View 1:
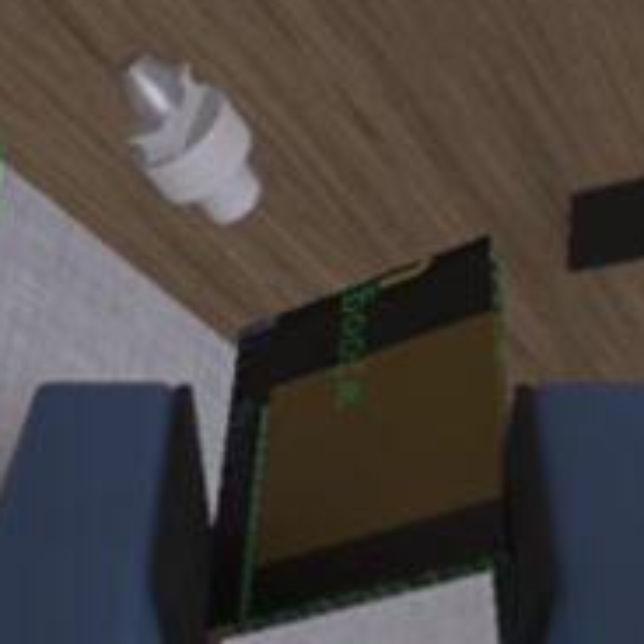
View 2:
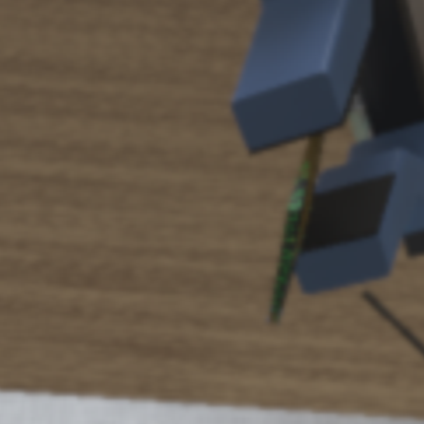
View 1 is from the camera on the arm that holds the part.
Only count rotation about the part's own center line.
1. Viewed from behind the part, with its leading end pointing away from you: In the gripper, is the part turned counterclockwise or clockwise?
Counterclockwise

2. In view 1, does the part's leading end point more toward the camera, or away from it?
Away

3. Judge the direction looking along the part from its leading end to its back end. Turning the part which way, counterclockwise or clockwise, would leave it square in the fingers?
Counterclockwise
